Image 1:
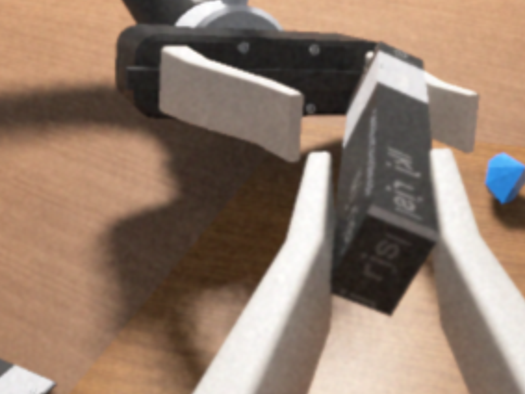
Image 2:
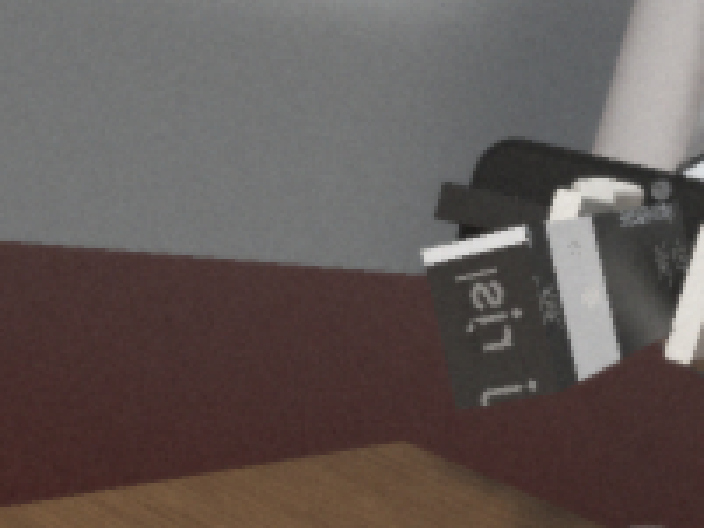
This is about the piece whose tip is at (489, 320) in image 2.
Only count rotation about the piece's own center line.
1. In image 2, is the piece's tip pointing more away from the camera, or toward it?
toward
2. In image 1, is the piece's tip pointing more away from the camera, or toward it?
away
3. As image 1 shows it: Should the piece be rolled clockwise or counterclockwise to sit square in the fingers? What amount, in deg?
27 degrees counterclockwise
